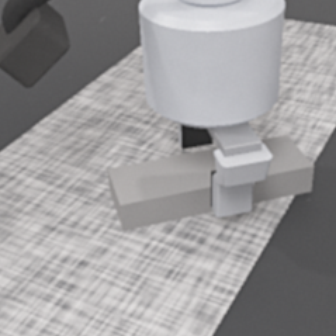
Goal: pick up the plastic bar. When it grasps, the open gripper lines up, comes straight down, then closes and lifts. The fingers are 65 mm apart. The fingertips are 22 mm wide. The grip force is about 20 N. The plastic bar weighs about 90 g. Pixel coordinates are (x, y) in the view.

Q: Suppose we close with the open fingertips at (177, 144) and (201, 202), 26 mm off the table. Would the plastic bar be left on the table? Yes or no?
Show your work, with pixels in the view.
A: Way in: clear.
Between the pads: nothing. They close 6 mm short of it.
Answer: Yes
